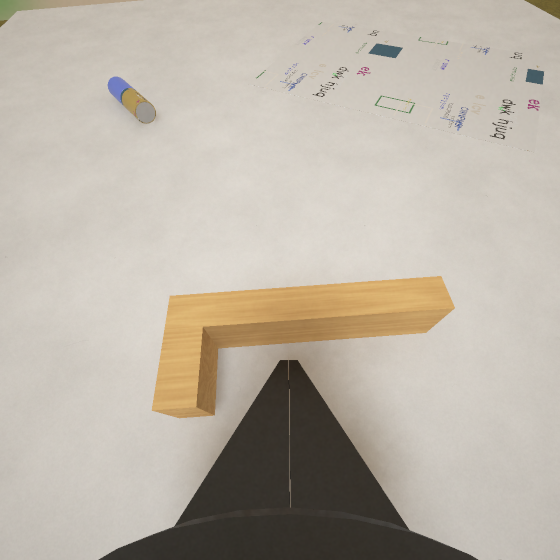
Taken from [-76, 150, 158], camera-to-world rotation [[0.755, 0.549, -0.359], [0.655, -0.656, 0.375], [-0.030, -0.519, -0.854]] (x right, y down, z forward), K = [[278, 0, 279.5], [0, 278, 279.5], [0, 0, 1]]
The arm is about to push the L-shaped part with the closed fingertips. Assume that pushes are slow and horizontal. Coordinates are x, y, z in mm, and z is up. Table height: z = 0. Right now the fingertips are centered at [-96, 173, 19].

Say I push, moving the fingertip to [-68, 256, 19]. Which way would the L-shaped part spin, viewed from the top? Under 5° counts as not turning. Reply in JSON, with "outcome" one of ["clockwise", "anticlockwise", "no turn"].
{"outcome": "anticlockwise"}

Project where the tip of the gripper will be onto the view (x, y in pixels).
[422, 292]
